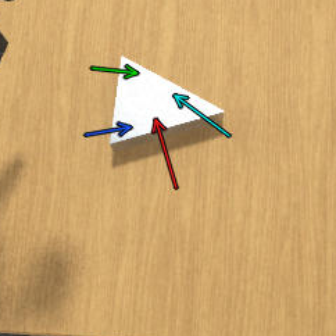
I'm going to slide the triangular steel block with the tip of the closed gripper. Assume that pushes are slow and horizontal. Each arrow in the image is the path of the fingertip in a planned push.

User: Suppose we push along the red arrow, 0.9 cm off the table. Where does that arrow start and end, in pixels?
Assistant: From (176, 187) to (155, 119)

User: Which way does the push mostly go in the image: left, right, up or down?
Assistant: up

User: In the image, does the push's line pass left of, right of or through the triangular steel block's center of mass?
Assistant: Through it

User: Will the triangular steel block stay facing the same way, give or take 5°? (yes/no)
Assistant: yes
